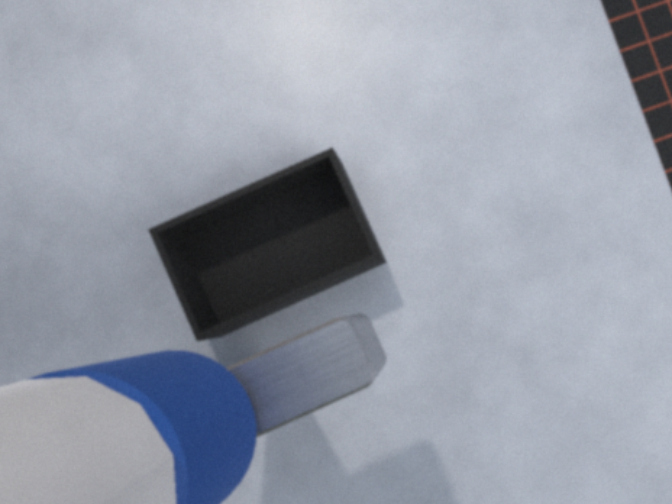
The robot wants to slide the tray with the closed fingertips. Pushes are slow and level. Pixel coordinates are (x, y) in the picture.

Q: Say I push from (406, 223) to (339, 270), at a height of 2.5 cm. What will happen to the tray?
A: It slides, and turns clockwise by about 15° (seen from above).
